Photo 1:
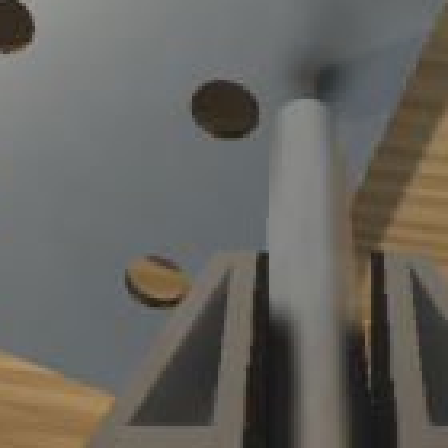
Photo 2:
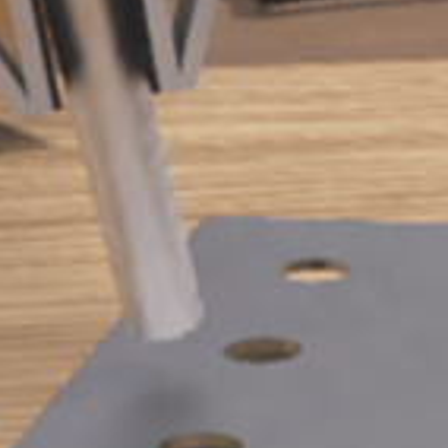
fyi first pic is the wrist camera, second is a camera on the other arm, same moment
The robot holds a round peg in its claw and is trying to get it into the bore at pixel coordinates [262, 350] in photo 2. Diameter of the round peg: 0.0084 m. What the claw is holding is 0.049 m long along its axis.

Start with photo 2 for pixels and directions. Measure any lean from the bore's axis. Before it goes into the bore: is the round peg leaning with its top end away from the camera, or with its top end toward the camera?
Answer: toward

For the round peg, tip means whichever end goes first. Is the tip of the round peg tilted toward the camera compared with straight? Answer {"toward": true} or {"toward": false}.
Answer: {"toward": false}

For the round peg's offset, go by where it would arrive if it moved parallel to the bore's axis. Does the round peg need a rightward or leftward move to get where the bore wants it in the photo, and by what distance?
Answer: Rightward, 10 mm

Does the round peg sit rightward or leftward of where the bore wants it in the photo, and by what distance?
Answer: Leftward, 10 mm

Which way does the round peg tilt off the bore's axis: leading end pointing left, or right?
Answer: right

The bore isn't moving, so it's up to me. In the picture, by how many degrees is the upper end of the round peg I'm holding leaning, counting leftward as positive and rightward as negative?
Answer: 9°

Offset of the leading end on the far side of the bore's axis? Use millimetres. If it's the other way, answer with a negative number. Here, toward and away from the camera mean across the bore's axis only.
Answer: -3

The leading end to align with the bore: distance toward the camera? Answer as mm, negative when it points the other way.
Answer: -3

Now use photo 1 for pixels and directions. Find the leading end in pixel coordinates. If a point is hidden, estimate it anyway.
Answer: [304, 129]

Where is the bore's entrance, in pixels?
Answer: [225, 110]

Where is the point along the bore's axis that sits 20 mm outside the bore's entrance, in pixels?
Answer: [183, 248]

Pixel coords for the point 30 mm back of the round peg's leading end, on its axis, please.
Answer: [315, 344]

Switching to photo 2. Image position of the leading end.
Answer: [166, 326]

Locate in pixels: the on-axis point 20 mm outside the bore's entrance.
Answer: [252, 172]

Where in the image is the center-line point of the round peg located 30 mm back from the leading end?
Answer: [101, 64]

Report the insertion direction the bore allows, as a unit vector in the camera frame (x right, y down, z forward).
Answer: [-0.01, 0.90, 0.43]

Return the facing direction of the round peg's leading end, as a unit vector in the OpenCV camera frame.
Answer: [0.11, 0.81, 0.58]

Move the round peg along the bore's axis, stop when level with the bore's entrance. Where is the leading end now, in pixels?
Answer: [169, 363]

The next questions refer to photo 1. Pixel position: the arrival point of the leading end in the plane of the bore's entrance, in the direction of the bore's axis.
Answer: [309, 104]
